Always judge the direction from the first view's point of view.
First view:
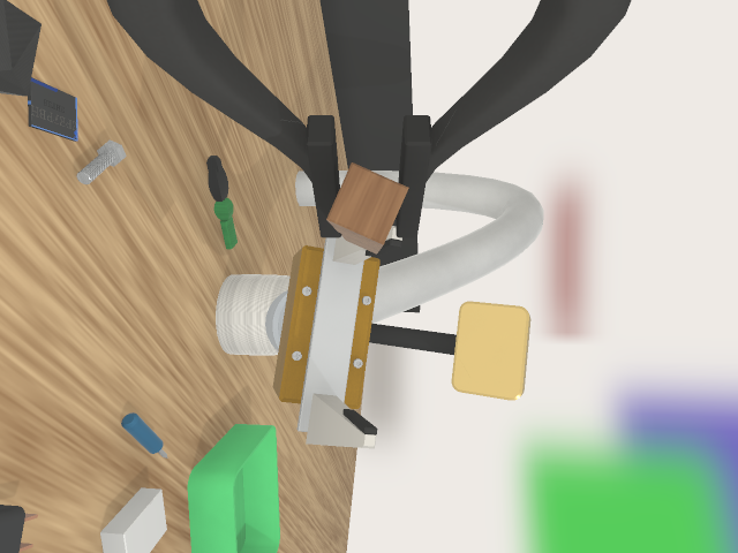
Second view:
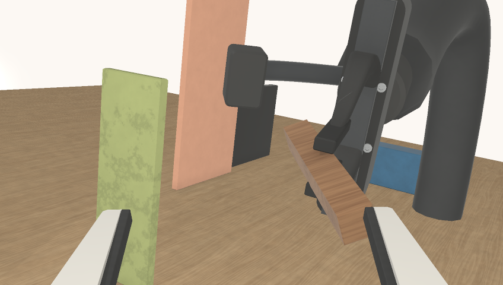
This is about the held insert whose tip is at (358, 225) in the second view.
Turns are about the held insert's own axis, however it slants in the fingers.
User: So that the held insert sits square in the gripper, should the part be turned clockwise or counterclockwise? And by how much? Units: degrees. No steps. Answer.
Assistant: counterclockwise, 24°

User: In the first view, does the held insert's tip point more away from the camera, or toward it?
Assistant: away
